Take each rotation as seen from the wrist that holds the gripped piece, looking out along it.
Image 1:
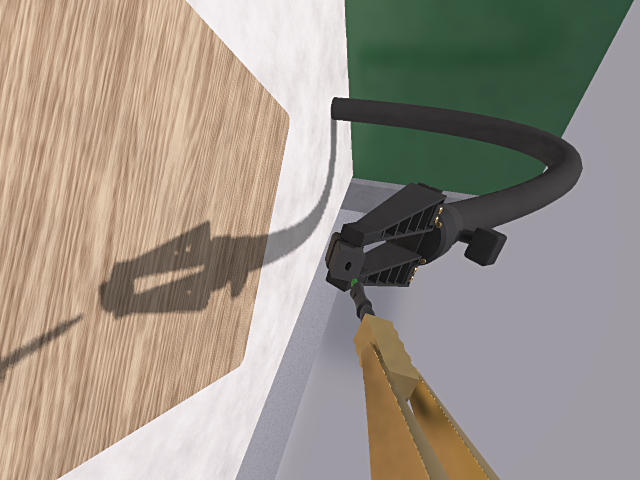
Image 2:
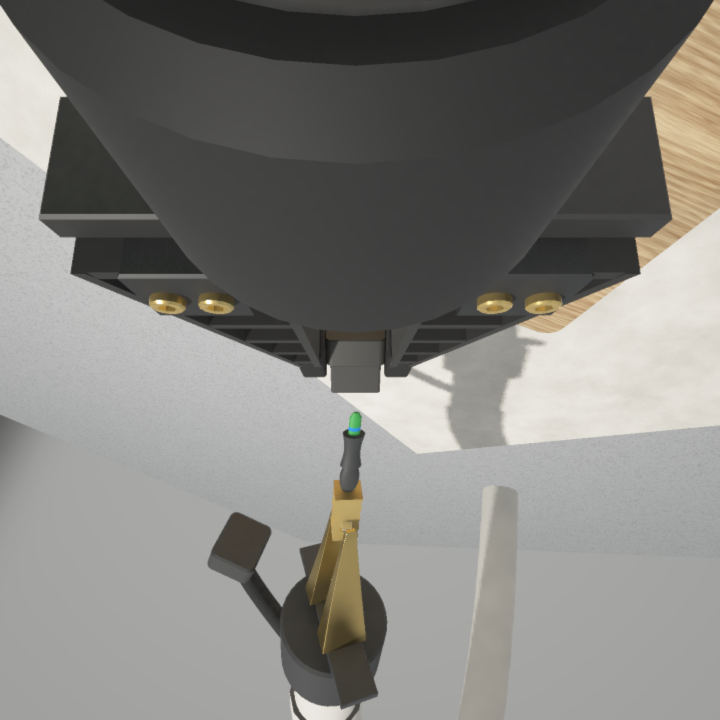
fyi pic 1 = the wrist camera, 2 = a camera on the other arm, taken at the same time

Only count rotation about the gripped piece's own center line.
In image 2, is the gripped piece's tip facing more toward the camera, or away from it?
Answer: Toward
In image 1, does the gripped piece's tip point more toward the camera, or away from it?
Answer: Away
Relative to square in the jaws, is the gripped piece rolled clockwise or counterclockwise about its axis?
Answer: Counterclockwise
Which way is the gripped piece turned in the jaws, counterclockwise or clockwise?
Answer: Counterclockwise
